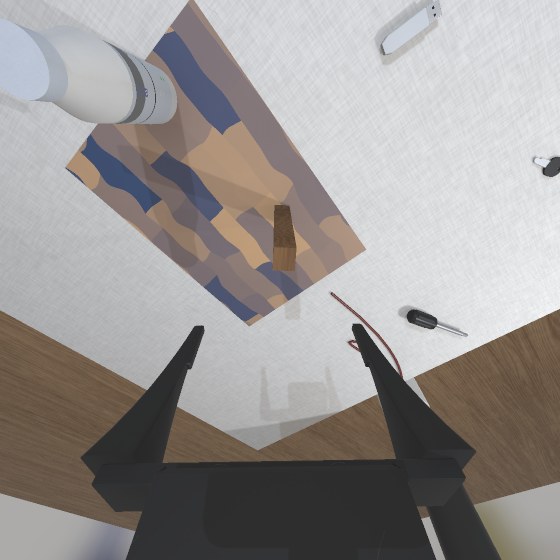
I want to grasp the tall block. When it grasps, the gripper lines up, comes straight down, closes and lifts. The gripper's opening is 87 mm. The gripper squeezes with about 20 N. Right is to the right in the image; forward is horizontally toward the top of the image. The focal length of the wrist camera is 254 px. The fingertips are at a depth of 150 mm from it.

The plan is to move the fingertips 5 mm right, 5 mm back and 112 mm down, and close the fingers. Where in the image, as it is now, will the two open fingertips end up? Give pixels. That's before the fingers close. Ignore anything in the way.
(237, 253) and (326, 252)

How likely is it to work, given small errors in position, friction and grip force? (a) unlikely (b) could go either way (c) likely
b
